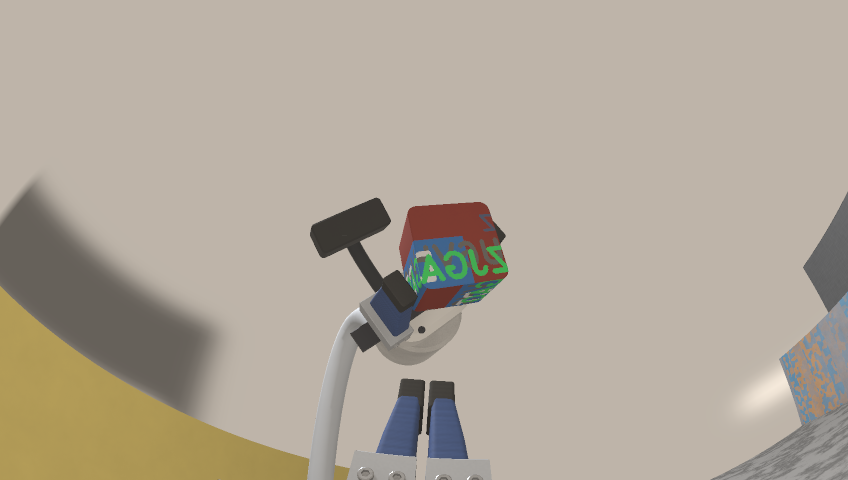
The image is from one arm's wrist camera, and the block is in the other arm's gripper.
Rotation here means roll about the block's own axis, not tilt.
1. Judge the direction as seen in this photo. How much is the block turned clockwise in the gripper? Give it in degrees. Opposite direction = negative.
+26
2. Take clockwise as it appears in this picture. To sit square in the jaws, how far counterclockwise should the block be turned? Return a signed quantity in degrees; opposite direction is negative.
+26
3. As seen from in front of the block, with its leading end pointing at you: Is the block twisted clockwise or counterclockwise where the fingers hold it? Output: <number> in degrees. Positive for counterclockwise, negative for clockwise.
-26
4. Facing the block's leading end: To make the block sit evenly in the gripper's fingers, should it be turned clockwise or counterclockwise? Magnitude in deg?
Counterclockwise, 26°
